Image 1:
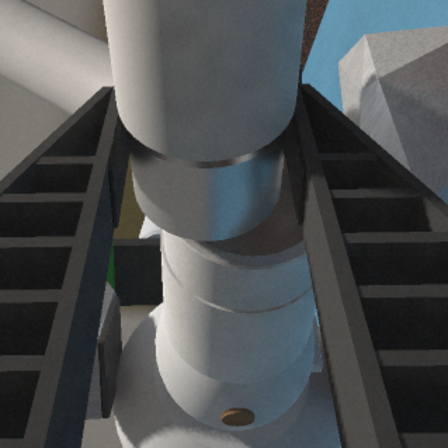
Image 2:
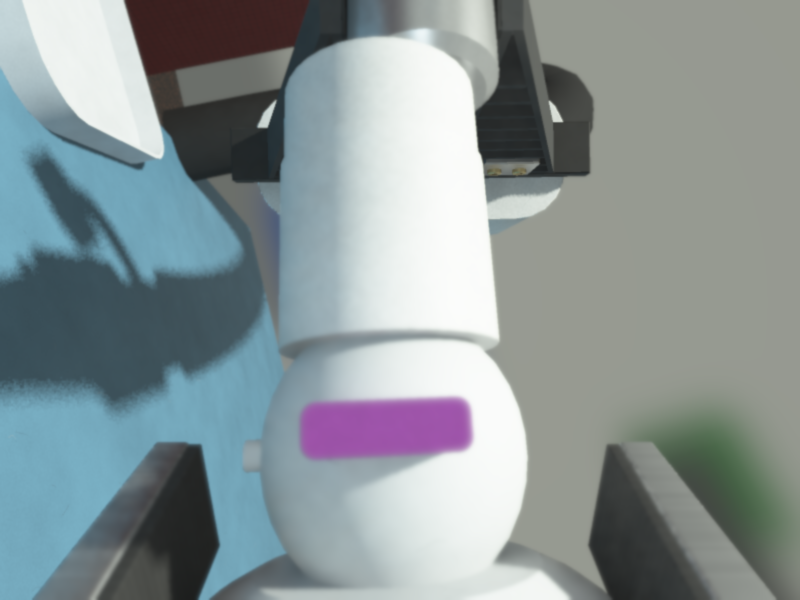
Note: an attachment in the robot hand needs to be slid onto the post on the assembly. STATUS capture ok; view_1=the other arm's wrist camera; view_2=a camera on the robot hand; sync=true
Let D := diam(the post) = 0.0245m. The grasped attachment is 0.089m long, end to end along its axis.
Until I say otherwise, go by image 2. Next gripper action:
Shift the attachment 7.1 mm to the right. Then slide it straight on.
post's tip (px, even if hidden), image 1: [207, 188]
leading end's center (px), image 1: [249, 193]
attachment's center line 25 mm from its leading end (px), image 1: [241, 272]
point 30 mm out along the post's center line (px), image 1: [208, 285]
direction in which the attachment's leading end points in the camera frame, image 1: [0.02, -0.70, -0.71]
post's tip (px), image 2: [422, 95]
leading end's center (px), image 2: [379, 103]
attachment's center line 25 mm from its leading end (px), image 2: [385, 249]
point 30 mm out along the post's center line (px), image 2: [428, 272]
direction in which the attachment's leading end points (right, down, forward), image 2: [-0.05, -0.97, 0.24]
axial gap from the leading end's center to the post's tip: 1.4 mm
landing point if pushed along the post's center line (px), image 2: [379, 95]
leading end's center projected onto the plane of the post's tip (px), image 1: [249, 187]
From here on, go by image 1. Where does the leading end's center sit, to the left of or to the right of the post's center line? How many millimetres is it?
right, 7.1 mm
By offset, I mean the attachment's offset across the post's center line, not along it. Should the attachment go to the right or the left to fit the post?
It should go to the left.
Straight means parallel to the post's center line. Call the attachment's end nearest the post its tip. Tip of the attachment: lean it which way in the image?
Left
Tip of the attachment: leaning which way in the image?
Right
